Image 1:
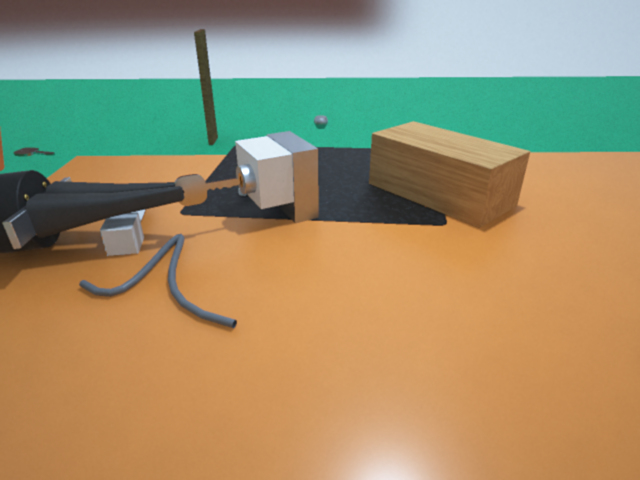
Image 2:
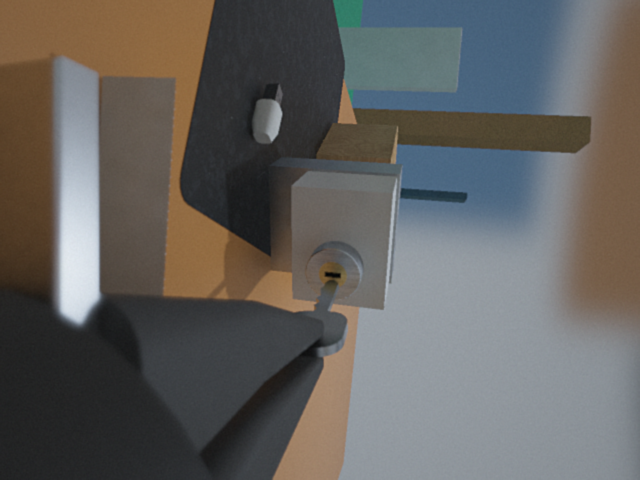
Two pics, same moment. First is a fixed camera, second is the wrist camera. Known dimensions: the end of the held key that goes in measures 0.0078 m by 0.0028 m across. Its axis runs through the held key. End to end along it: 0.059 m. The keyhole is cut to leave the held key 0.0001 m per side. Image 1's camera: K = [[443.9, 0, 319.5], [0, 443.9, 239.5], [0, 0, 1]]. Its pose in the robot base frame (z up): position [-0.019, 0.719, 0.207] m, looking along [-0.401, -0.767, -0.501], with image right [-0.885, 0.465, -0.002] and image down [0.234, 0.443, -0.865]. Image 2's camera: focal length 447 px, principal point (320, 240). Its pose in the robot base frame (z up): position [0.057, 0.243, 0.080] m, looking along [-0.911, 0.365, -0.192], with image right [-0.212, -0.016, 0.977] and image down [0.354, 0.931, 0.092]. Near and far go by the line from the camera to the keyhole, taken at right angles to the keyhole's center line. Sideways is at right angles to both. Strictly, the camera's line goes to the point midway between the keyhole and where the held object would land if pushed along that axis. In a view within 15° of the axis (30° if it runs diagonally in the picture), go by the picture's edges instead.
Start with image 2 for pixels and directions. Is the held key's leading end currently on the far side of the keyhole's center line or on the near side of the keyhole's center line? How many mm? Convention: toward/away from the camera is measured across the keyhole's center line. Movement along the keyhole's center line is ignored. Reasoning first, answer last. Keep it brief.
Image 2: tip at (331, 282), keyhole at (332, 275)
Image 1: tip at (239, 181), keyhole at (240, 180)
Let g be the gap along the axis, d the offset away from image 2's camera, and s the offset to the right in image 2
s ≈ 1.0 mm
In image 2 it looks 3.5 mm out along the axis: 0.46 g + 0.89 d = 3.5
In image 1 it looks 1.5 mm out along the axis: 0.96 g - 0.2 d - 0.18 s = 1.5
Solving: g = 2.3 mm, d = 2.7 mm
So: 2.7 mm to the far side

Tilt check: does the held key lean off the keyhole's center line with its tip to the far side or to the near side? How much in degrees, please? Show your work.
Tip at (331, 282)
50 mm back along its center line: (308, 338)
If it were straight, that would be at (306, 341)
The difference has a component of 2.6 px to the near side
At about 2.19 px/mm, that's 2.6 / 2.19 = 1.2 mm
Its rear end leans asin(1.2 / 50) = 1° that way, so its tip points to the far side
So: 1° to the far side

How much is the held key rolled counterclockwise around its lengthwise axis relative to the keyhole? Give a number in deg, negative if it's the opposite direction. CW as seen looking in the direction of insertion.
6

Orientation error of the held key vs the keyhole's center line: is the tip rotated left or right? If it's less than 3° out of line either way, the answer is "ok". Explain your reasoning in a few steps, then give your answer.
Tip at (331, 282)
50 mm back along its center line: (308, 338)
If it were straight, that would be at (306, 341)
The difference has a component of 0.4 px right
At about 2.66 px/mm, that's 0.4 / 2.66 = 0.2 mm
Its rear end leans asin(0.2 / 50) = 0° that way
So: ok

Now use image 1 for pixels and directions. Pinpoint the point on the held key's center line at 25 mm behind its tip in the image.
(213, 186)

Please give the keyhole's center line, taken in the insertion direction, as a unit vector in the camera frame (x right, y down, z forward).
[0.89, -0.23, 0.40]

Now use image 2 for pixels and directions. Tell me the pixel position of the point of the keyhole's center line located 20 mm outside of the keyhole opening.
(324, 294)

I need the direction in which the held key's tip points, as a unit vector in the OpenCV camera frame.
[0.20, -0.33, 0.92]

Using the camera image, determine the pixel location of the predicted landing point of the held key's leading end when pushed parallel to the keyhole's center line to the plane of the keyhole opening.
(332, 280)

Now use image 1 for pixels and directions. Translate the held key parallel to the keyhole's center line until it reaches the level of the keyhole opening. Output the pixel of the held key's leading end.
(241, 181)

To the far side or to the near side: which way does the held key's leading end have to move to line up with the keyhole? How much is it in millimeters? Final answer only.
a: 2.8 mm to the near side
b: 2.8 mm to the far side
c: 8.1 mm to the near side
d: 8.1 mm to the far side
b

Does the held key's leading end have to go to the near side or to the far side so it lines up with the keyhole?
Far side
